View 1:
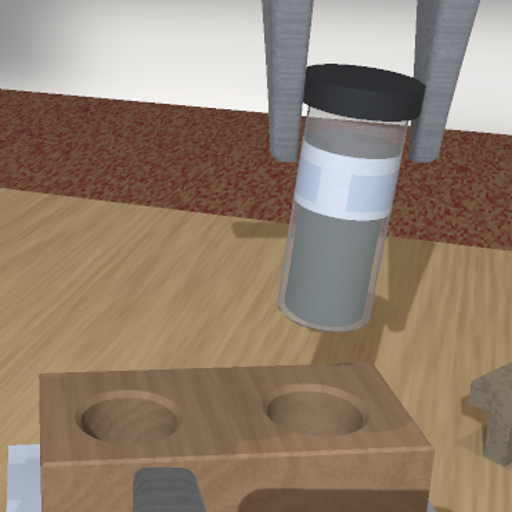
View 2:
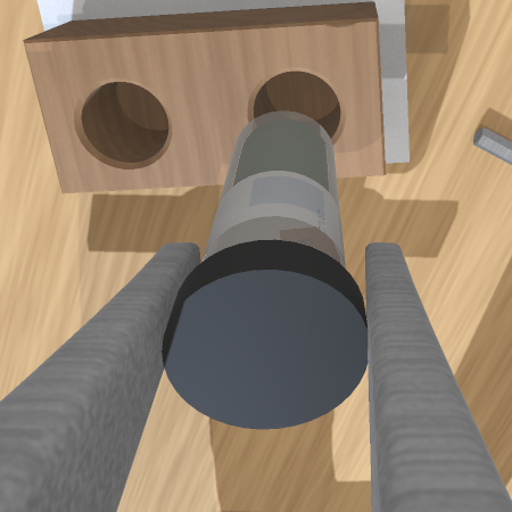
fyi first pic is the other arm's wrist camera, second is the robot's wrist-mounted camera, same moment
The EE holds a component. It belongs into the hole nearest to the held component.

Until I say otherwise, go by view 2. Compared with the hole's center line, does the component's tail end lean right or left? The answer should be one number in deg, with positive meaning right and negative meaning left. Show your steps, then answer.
Leading end at (284, 154)
50 mm back along its center line: (271, 309)
If it were straight, that would be at (244, 298)
The difference has a component of 28.5 px right
At about 6.97 px/mm, that's 28.5 / 6.97 = 4.1 mm
Its tail end leans asin(4.1 / 50) = 5° that way, so its leading end points left
=> 5
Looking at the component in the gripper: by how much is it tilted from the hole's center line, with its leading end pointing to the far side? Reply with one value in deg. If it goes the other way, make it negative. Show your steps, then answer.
Leading end at (284, 154)
50 mm back along its center line: (271, 309)
If it were straight, that would be at (244, 298)
The difference has a component of 5.0 px to the far side
At about 5.77 px/mm, that's 5.0 / 5.77 = 0.9 mm
Its tail end leans asin(0.9 / 50) = 1° that way, so its leading end points to the near side
=> -1
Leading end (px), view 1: (322, 313)
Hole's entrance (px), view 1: (315, 408)
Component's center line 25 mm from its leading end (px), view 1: (339, 217)
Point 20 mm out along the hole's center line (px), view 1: (321, 336)
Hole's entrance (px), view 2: (296, 114)
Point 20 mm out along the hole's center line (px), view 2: (288, 144)
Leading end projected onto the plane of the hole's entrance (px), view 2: (295, 114)
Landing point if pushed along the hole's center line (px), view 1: (314, 408)
